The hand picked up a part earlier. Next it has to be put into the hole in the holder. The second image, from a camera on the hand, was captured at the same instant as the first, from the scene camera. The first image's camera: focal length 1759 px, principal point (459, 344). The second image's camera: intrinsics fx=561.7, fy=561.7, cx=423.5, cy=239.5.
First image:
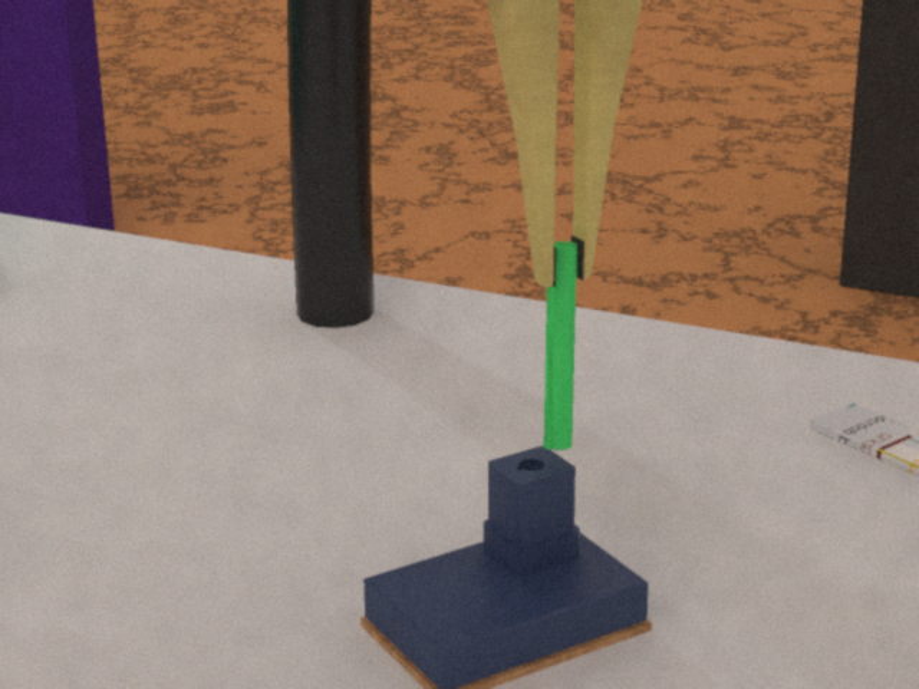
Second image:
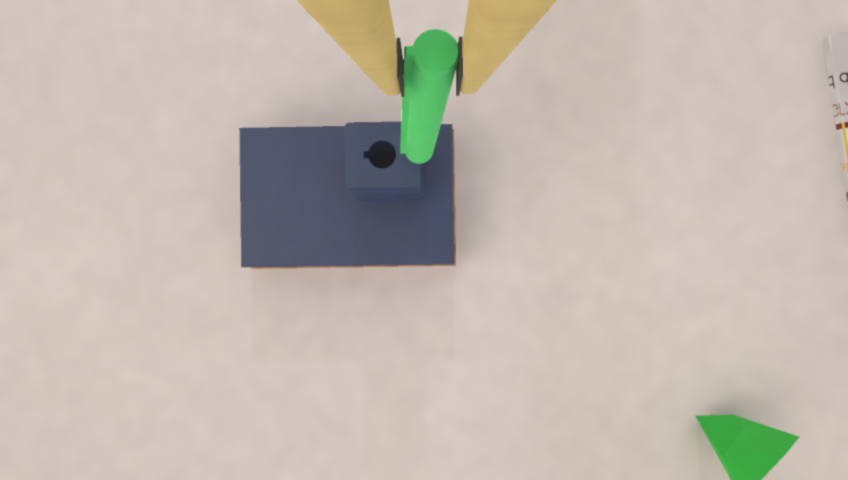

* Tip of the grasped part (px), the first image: (559, 446)
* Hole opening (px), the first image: (531, 464)
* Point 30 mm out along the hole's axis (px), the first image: (532, 391)
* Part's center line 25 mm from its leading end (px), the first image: (560, 382)
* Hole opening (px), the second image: (382, 154)
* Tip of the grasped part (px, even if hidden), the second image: (419, 149)
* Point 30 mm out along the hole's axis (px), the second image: (372, 138)
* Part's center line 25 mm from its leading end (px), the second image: (422, 128)
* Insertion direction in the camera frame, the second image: [0.02, 0.00, 1.00]
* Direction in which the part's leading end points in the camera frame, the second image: [-0.05, 0.09, 0.99]
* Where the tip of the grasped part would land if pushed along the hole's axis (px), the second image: (419, 151)
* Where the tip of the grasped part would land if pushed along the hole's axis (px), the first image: (559, 455)
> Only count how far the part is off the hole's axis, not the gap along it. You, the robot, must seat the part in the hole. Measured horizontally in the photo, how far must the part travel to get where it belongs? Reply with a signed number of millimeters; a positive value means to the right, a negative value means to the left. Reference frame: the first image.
-10.2 mm
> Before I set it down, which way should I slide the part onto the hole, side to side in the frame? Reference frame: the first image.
Left
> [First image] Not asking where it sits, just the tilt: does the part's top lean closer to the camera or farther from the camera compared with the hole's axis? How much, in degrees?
6 degrees farther
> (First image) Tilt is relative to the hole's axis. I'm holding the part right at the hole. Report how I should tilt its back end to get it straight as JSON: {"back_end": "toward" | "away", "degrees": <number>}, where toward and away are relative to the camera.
{"back_end": "toward", "degrees": 6}
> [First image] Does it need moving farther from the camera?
No.
